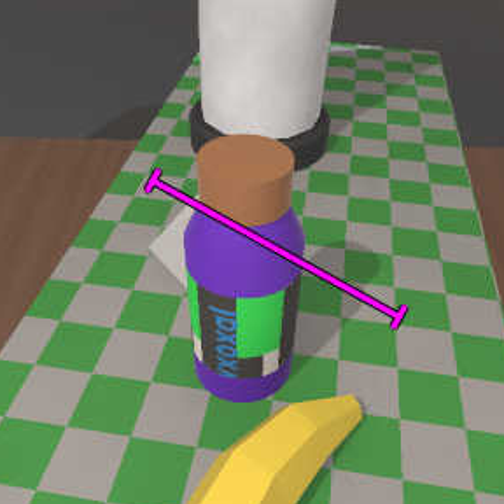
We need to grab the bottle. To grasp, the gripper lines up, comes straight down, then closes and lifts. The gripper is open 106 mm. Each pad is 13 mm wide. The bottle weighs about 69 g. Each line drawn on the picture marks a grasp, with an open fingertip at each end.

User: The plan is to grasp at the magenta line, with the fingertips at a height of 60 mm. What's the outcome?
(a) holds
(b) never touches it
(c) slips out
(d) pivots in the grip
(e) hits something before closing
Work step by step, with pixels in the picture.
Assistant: Open fingertips: (152, 180) and (399, 316)
Way in: clear.
The fingers overlap it by 34 mm from their tips.
Width at the pads: 38 mm
Once gripped, the pads press on it head-on.
Weight: about 69 g
Center of mass: (244, 287), 7 mm horizontally from the middle of where it's gripped
The pads can hold that.
Answer: a
